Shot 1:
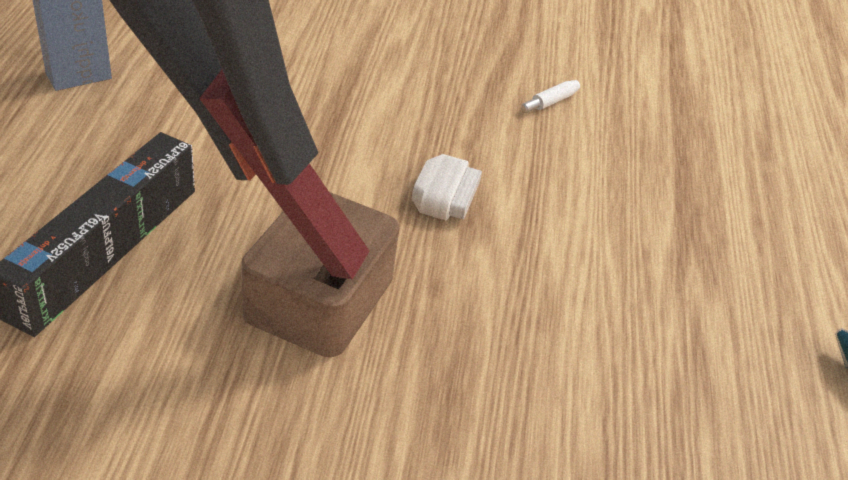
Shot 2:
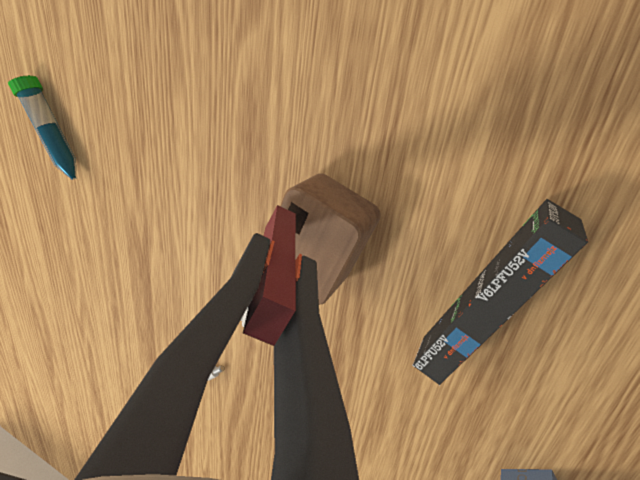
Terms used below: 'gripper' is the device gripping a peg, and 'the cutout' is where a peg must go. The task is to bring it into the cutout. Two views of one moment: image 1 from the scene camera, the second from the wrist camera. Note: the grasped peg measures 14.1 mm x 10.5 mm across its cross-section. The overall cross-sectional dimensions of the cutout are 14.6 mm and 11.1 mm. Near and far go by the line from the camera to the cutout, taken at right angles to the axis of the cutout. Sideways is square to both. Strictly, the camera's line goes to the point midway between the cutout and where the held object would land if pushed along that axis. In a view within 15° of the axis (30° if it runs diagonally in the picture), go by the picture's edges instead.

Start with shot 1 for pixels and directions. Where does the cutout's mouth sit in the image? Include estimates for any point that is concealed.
(334, 272)
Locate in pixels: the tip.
(350, 263)
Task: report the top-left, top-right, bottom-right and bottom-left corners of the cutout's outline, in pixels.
(331, 255), (355, 265), (338, 289), (313, 278)
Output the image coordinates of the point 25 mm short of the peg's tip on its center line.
(321, 221)
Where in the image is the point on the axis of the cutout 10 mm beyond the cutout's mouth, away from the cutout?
(336, 253)
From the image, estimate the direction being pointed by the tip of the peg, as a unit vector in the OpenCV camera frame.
[0.39, 0.63, 0.67]
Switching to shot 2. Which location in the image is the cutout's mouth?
(295, 218)
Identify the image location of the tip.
(280, 220)
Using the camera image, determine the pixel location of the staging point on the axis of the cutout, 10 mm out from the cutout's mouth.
(285, 225)
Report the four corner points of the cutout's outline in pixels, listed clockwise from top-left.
(291, 202), (308, 213), (299, 235), (282, 224)
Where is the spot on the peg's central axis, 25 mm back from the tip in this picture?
(278, 237)
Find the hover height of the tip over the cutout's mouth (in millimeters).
5.4
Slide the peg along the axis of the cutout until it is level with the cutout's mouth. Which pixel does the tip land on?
(285, 217)
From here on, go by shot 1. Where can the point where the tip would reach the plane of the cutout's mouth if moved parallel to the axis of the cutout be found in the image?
(349, 273)
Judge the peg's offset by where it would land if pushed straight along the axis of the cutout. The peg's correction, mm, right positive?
-5.9 mm
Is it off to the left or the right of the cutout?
right
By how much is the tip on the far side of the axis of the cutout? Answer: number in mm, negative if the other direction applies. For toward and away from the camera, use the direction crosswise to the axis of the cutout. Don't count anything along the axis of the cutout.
0.1
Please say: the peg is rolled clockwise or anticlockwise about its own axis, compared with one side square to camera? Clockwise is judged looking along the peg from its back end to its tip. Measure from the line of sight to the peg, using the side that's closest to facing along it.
anticlockwise
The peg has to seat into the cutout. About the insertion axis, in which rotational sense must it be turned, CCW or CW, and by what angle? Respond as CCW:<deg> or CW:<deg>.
CCW:4
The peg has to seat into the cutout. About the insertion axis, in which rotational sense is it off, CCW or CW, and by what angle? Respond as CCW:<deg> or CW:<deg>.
CW:4
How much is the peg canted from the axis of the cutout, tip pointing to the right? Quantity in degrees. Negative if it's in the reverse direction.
30
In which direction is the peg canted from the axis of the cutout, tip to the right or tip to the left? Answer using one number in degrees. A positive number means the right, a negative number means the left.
30
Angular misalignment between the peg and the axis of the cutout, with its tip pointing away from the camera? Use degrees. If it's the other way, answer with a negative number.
3
